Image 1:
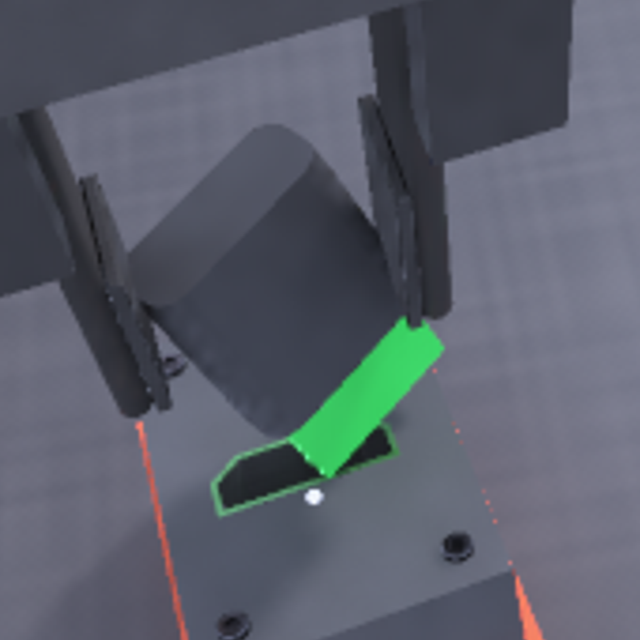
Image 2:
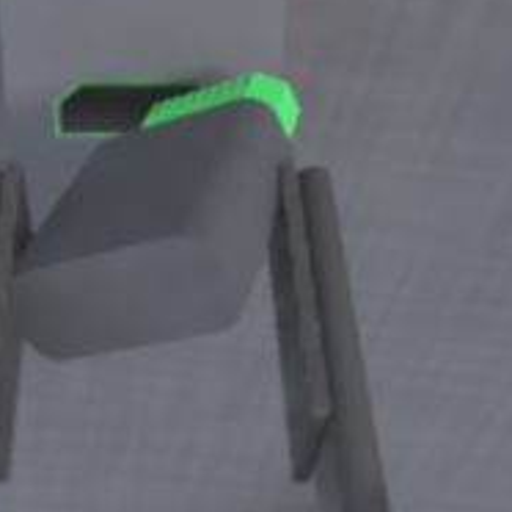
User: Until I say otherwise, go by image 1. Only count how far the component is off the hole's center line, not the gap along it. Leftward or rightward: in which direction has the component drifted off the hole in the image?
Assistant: Rightward
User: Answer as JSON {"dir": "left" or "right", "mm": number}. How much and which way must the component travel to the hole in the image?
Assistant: {"dir": "left", "mm": 10.6}
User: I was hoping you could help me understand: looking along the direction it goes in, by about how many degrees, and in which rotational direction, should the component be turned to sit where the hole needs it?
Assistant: 25° clockwise
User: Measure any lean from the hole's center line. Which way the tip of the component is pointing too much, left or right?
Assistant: It points too much to the right.
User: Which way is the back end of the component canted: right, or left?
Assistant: It's canted left.
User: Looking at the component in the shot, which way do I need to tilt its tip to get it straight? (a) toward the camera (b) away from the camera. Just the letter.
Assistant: a
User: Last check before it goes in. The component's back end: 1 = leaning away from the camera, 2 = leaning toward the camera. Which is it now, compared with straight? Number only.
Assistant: 2
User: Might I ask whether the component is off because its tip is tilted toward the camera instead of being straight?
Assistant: No
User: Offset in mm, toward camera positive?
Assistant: -2.3 mm
